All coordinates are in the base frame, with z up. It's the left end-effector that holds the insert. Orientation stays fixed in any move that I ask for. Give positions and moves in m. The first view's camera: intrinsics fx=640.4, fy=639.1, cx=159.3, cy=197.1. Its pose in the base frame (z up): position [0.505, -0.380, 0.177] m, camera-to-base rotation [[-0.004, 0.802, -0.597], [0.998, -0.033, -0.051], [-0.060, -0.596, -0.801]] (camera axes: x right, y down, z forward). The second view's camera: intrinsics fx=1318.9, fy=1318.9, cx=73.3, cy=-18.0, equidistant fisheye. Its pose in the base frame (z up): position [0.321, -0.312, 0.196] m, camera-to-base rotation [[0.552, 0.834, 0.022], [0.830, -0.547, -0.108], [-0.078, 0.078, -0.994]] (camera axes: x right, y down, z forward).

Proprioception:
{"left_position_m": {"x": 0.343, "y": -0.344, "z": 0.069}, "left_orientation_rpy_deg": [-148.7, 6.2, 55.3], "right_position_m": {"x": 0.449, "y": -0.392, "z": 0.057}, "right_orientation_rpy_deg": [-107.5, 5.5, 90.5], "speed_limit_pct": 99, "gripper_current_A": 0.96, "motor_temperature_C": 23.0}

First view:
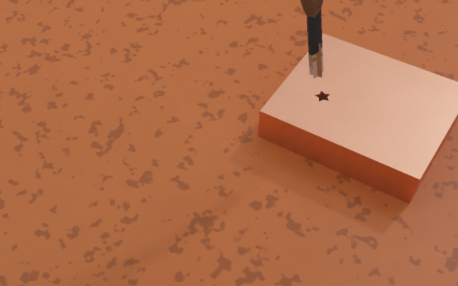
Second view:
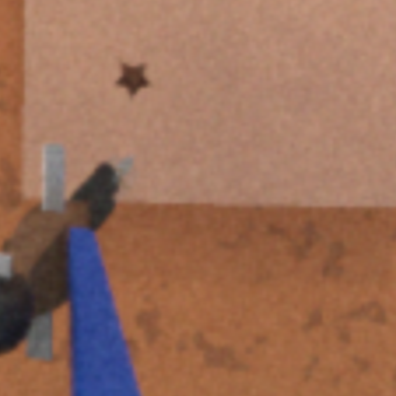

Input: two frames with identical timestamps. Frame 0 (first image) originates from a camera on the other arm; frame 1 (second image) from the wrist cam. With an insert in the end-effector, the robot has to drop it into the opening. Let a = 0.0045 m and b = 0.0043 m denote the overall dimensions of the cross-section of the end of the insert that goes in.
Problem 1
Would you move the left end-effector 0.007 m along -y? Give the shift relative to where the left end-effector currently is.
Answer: {"x": 0.000, "y": -0.007, "z": 0.000}
